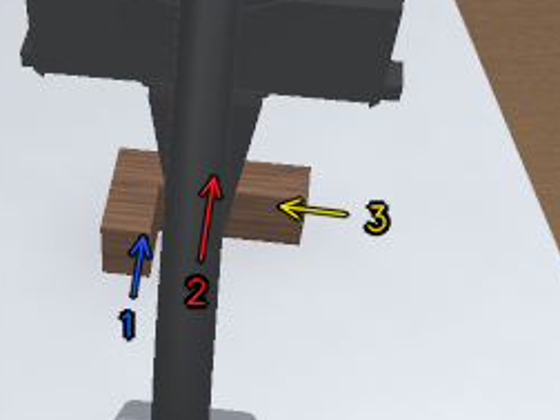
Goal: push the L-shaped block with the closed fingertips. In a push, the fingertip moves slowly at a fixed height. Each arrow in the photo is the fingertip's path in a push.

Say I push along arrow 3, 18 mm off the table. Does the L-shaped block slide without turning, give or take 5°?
Yes.
